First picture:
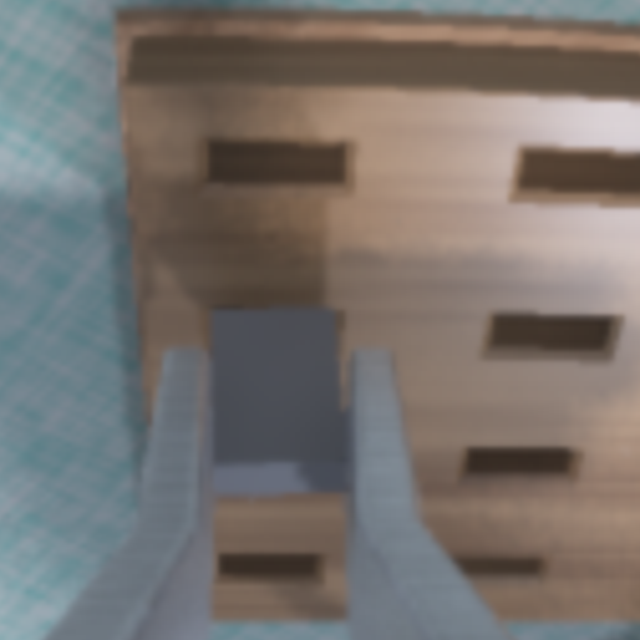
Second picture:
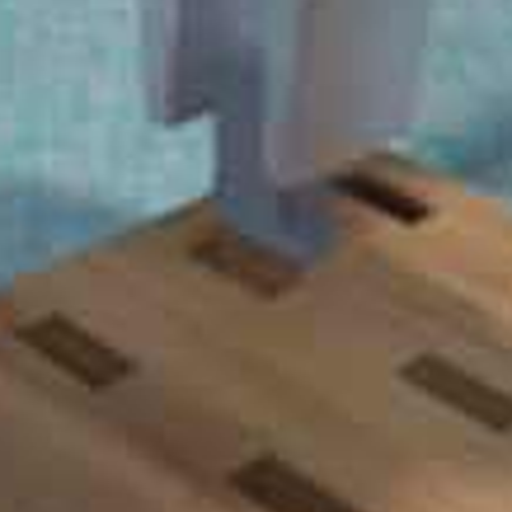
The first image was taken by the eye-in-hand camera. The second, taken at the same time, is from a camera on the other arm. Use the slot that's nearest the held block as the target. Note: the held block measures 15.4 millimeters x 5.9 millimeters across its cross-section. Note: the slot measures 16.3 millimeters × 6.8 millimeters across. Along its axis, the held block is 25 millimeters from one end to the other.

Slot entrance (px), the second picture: (243, 260)
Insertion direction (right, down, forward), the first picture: [0.00, -0.77, 0.63]
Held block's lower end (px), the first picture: (272, 324)
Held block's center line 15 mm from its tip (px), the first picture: (277, 414)
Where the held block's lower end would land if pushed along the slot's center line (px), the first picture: (272, 309)

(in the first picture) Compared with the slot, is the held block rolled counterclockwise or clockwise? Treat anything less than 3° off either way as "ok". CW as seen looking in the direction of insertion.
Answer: ok
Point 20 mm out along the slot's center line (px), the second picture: (247, 125)

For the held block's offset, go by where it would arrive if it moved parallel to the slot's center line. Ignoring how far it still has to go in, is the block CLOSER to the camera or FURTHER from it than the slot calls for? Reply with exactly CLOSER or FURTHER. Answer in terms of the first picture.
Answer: CLOSER

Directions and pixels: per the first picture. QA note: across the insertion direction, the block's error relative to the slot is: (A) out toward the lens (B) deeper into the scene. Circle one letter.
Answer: A
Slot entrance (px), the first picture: (272, 333)
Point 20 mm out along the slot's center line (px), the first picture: (272, 452)
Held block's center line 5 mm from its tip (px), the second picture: (269, 200)

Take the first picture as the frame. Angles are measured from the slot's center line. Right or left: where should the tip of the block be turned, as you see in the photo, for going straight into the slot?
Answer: right

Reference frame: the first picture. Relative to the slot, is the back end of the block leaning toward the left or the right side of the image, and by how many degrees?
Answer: Toward the right side, 3 degrees
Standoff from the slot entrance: 2.6 mm
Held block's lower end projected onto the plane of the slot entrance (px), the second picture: (266, 248)
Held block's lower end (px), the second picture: (267, 232)
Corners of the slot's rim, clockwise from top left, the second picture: (183, 245), (220, 228), (305, 275), (269, 294)

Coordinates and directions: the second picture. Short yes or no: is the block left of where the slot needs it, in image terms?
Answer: No
